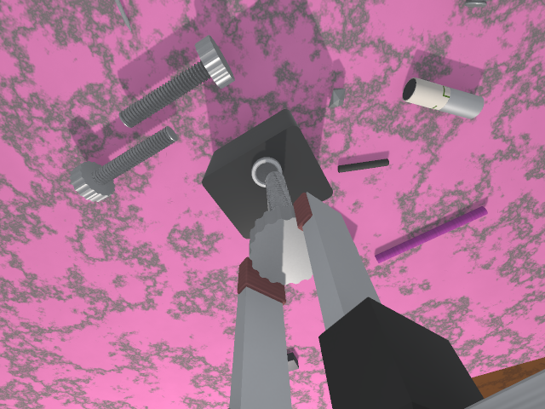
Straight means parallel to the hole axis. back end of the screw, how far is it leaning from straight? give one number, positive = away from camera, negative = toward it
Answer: -3.6°

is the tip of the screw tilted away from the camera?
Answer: yes

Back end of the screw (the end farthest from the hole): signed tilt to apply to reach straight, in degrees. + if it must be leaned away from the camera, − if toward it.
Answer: 3.6°

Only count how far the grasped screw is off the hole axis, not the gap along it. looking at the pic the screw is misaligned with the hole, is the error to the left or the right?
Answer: to the right

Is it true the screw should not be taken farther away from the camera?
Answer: Yes
